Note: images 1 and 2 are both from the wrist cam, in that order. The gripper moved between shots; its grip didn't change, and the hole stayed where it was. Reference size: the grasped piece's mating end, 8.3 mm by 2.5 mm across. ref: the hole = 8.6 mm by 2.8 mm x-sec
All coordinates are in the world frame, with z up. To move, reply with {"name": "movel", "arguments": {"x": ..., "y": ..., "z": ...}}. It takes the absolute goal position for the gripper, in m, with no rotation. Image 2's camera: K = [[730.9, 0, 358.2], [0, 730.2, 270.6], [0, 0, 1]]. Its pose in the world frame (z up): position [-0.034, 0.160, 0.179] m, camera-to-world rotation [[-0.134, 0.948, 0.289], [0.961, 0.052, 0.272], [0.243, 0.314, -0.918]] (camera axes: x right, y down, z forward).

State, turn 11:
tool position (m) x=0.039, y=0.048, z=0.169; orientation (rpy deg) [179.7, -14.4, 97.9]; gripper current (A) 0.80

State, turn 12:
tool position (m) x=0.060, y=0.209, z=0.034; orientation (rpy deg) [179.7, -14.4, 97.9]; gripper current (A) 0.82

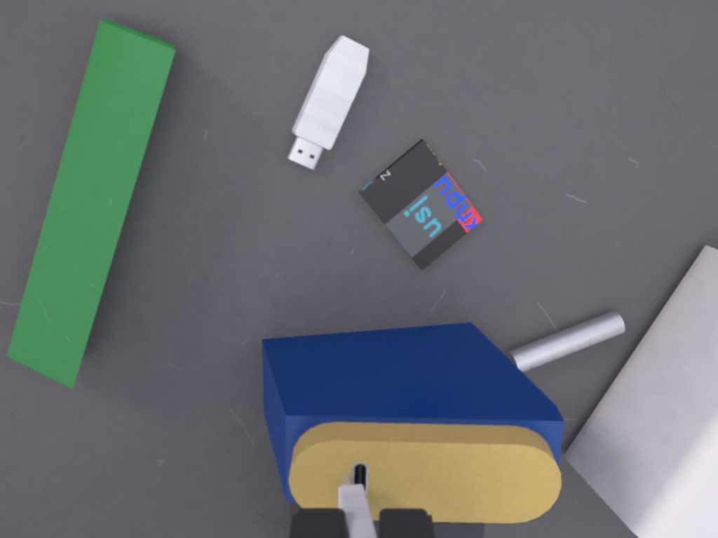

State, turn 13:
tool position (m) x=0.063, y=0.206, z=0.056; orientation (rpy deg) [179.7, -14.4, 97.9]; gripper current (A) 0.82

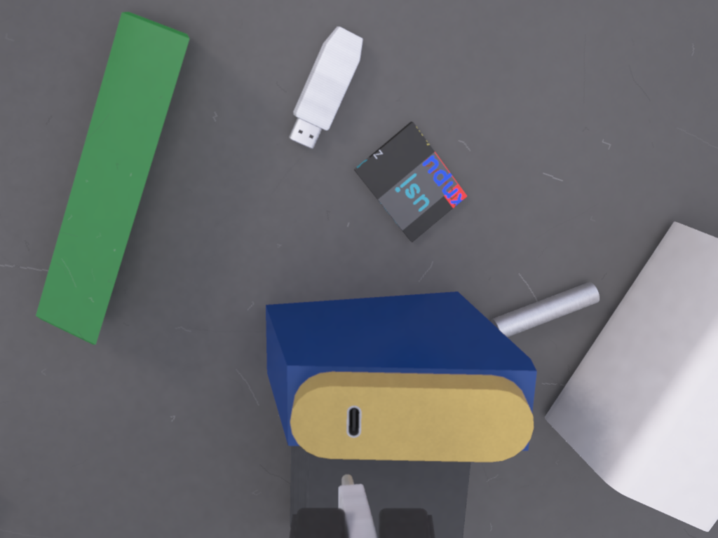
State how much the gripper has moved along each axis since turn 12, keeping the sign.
x=0.003, y=-0.003, z=0.022
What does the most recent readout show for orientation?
[179.7, -14.4, 97.9]
